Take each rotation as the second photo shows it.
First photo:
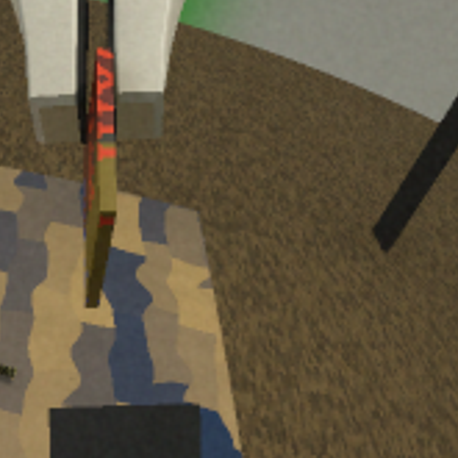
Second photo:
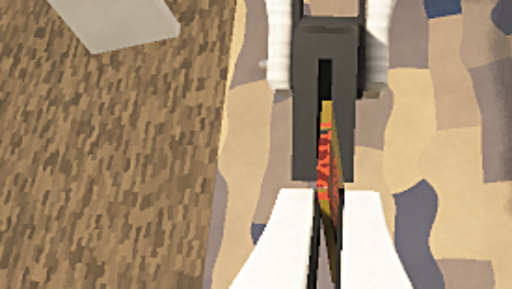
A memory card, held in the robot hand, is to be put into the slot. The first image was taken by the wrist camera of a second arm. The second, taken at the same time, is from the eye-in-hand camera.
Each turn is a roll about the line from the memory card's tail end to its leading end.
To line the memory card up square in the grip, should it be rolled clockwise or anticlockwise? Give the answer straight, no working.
clockwise

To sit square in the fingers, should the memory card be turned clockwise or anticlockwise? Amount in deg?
8° clockwise
